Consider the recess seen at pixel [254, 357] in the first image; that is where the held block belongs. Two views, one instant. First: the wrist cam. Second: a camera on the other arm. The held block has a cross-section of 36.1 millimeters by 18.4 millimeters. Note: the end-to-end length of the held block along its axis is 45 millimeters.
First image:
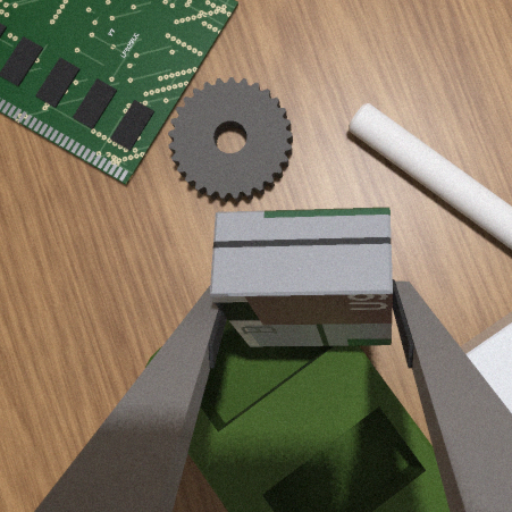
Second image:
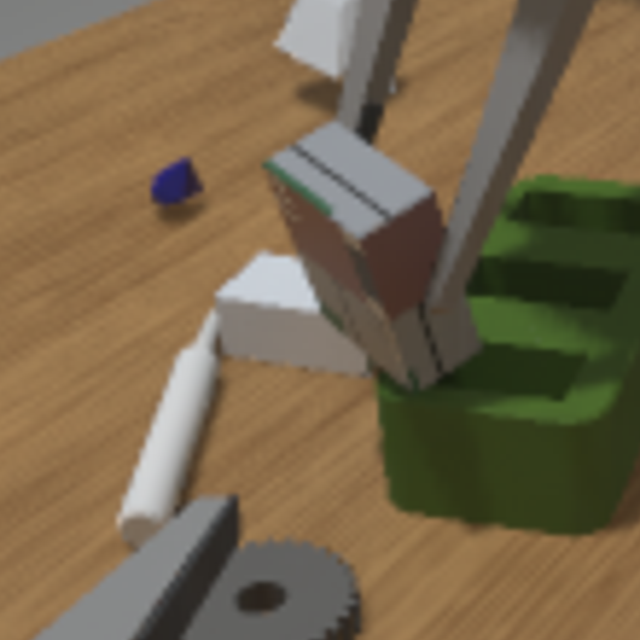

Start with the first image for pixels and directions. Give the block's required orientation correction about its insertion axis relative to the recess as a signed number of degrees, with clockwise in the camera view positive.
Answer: -36.2°

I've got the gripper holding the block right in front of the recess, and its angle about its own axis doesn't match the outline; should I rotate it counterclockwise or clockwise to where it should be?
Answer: Rotate it 36.2° counterclockwise.

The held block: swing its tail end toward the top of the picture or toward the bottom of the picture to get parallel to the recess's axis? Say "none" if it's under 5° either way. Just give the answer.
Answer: Down

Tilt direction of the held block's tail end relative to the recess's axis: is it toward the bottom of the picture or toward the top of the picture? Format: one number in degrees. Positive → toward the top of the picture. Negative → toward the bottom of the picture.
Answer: 15.2

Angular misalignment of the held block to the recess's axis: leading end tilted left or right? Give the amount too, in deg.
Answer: Right, 5.8°

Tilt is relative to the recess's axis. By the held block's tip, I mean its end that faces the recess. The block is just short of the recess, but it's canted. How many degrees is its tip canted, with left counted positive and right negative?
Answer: -5.8°

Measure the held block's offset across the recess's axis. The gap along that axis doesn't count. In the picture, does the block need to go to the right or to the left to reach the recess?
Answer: It needs to go to the left.

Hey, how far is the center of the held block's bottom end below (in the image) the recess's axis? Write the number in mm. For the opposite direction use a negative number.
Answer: -11.9

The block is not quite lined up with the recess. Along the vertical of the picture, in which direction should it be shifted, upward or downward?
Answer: Downward
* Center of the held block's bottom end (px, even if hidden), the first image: (320, 311)
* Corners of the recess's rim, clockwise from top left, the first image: (173, 368), (289, 283), (334, 345), (218, 432)
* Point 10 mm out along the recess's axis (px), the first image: (251, 359)
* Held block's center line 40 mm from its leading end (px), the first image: (303, 258)
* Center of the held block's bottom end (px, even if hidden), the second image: (401, 334)
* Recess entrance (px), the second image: (493, 366)
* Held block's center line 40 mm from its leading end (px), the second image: (351, 194)
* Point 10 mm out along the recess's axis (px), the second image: (490, 327)
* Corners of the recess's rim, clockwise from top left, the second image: (427, 334), (588, 353), (564, 401), (395, 380)
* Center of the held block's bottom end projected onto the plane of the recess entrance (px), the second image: (403, 354)
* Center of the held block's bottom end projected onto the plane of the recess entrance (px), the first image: (320, 311)

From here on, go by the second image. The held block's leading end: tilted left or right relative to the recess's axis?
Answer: Right

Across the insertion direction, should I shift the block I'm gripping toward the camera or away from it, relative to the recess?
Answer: I should shift it toward the camera.
